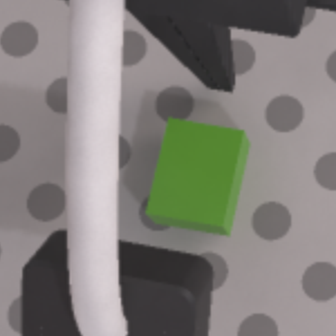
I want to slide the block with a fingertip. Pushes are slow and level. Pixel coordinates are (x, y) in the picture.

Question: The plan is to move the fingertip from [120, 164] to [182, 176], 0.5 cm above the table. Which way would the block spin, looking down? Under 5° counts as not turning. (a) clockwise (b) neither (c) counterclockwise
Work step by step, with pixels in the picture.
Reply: In the picture, it goes mostly right.
The center of mass is at [199, 177].
The push's line passes through the center of mass.
Pushing right, through the center of mass, slides it with almost no turn.
Answer: b
